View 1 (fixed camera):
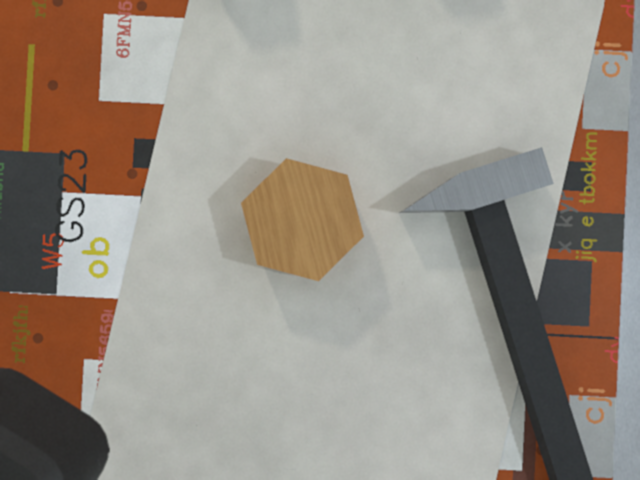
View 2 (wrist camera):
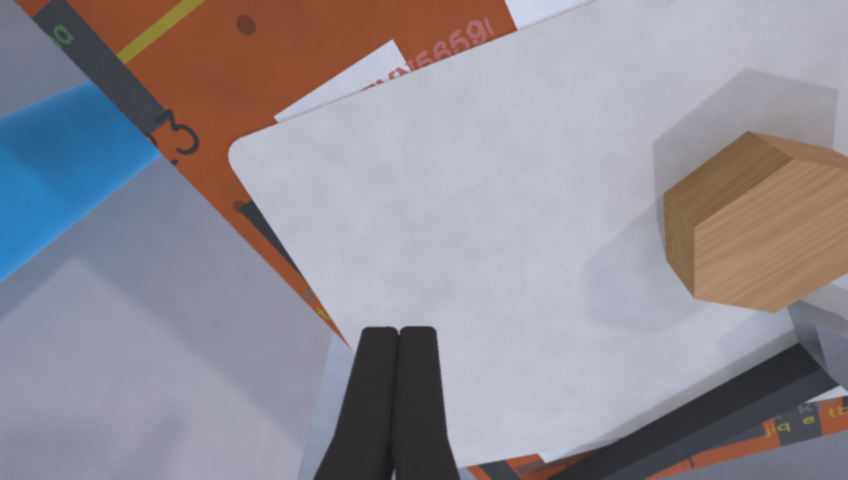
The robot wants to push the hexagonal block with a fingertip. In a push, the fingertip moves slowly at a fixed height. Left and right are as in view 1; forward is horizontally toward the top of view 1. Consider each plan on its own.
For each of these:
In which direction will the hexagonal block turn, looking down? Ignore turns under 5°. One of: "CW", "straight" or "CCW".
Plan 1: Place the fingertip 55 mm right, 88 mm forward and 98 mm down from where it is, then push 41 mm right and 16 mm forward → CCW
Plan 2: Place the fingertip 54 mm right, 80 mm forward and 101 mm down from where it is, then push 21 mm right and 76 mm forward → CW
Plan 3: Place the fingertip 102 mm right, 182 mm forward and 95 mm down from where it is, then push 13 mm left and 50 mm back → CCW
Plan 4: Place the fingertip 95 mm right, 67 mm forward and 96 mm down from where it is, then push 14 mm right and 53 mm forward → CCW
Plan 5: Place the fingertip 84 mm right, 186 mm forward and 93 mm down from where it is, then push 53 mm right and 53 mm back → CW
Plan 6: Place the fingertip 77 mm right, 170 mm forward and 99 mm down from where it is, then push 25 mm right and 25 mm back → CW
